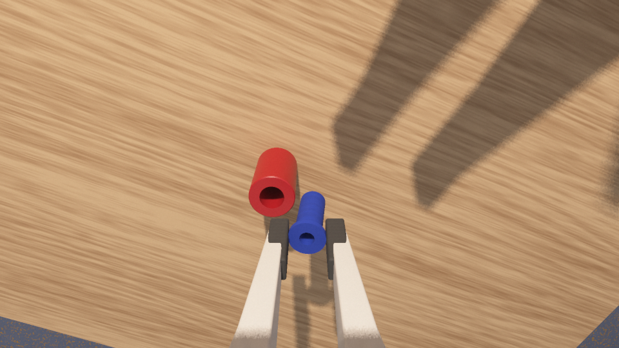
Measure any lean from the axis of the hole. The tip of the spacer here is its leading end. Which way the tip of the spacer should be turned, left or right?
It should be turned to the left.

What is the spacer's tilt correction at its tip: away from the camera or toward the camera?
The tip needs 3° away from the camera.

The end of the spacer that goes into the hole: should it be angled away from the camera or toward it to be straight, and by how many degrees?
Away from the camera, 3°

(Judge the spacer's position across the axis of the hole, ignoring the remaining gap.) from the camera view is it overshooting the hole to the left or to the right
to the right
